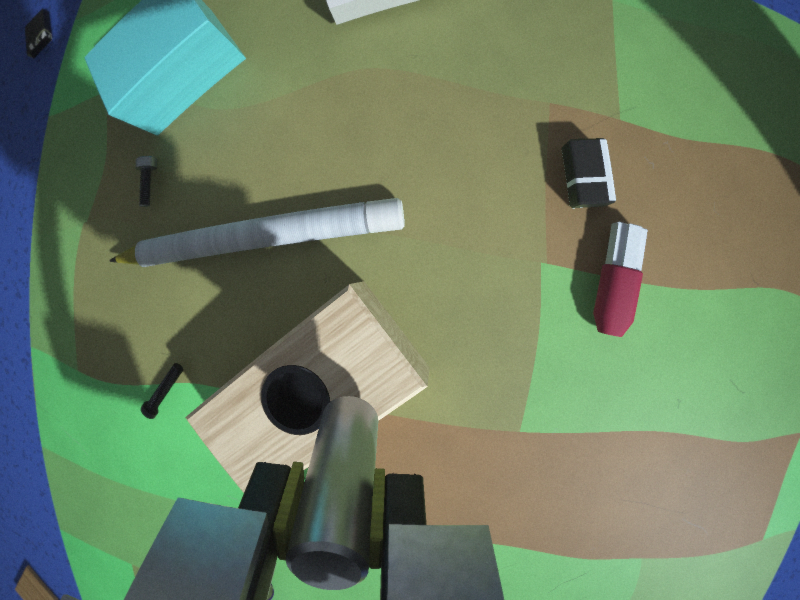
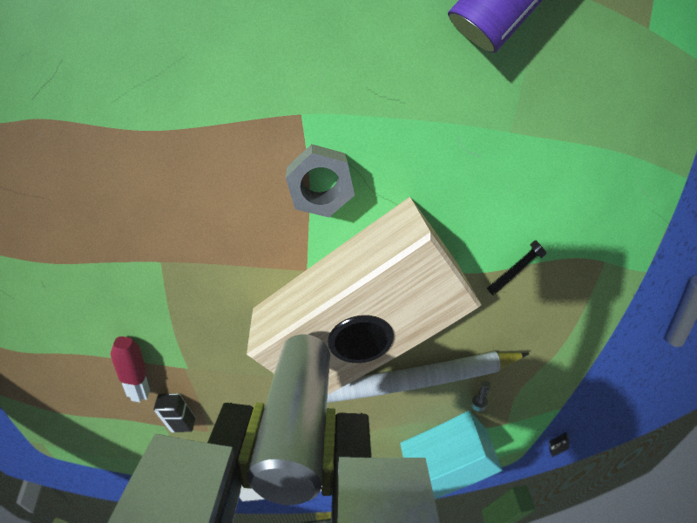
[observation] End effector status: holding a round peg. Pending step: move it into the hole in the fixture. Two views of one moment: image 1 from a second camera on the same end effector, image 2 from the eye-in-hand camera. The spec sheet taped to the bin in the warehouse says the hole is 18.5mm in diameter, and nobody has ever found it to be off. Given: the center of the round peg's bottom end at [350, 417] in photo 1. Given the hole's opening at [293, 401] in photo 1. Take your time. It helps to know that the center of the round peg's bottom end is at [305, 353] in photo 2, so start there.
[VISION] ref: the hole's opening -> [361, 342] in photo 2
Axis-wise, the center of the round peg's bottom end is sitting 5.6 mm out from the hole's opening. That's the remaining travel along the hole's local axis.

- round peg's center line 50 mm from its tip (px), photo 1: [328, 554]
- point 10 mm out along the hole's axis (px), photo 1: [282, 411]
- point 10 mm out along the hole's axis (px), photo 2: [365, 363]
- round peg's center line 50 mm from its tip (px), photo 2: [285, 472]
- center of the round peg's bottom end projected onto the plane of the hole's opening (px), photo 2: [305, 341]
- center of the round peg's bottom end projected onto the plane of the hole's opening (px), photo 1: [354, 411]
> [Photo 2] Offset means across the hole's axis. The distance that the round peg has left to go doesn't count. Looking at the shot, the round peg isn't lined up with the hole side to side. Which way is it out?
Left
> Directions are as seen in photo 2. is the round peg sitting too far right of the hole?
no
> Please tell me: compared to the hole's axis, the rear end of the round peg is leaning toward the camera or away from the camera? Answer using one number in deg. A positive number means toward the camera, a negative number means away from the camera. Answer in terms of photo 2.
15
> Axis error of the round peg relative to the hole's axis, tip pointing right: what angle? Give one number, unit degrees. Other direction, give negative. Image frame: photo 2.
5
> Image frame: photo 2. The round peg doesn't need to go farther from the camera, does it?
Yes, it does.
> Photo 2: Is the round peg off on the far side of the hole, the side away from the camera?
No
